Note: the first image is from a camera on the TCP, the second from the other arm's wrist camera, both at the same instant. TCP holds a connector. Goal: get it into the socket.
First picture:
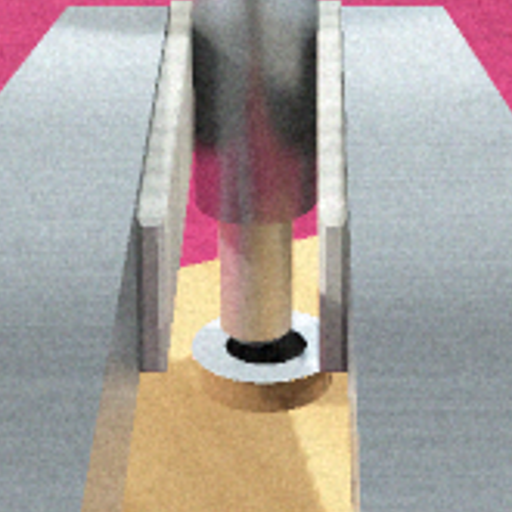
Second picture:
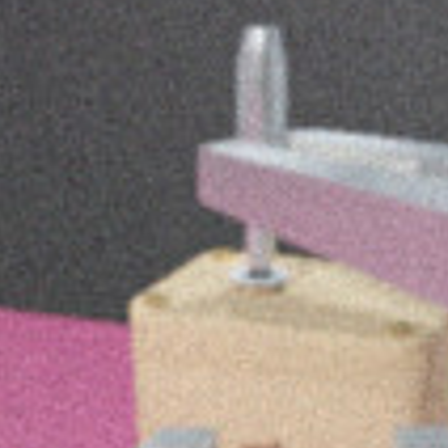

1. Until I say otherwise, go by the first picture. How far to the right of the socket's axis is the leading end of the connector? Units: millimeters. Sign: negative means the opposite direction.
-0.7
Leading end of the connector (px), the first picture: [256, 332]
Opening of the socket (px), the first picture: [266, 345]
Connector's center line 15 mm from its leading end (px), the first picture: [255, 147]
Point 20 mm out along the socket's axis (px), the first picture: [262, 97]
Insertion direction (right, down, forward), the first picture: [0.01, 0.97, 0.24]
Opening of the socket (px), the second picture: [259, 274]
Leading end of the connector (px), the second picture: [260, 269]
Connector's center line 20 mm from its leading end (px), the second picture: [261, 167]
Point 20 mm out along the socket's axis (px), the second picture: [259, 173]
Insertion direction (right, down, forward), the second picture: [-0.01, 0.94, 0.33]
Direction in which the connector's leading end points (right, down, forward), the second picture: [-0.02, 0.94, 0.33]
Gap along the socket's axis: 1.5 mm
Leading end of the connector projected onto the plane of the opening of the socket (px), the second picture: [260, 276]
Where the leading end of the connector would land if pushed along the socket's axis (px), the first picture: [257, 350]
